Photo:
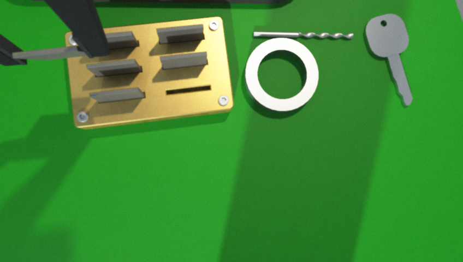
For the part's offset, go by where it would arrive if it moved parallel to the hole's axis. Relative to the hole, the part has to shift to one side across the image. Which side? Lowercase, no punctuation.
right

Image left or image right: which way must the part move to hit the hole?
Image right

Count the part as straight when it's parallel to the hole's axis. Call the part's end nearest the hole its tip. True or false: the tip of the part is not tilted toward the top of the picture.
False

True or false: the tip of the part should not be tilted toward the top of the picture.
True

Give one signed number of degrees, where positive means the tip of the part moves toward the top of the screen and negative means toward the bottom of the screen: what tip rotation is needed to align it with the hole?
-12

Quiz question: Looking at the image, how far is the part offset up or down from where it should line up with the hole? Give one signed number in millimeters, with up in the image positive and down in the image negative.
+9.4 mm
